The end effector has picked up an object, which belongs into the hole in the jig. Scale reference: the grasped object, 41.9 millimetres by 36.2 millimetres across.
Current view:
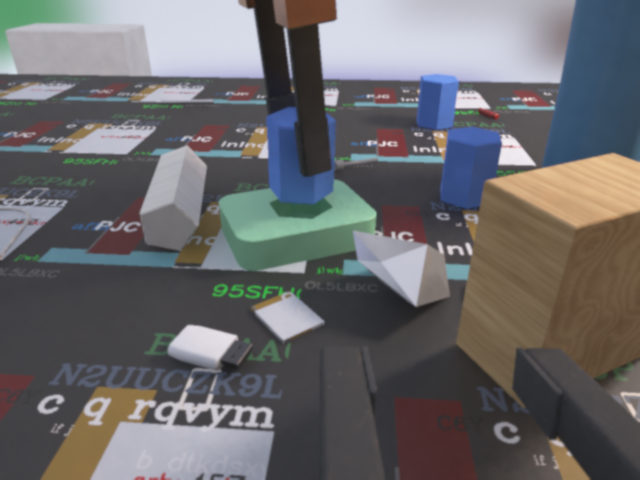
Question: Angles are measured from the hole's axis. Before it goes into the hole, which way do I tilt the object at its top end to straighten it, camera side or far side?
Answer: Far side

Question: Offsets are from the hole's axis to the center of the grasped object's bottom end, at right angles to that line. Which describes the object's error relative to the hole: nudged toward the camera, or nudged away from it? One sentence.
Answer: It's nudged away from the camera.

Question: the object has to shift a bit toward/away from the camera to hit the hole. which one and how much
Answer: toward, 5.5 mm
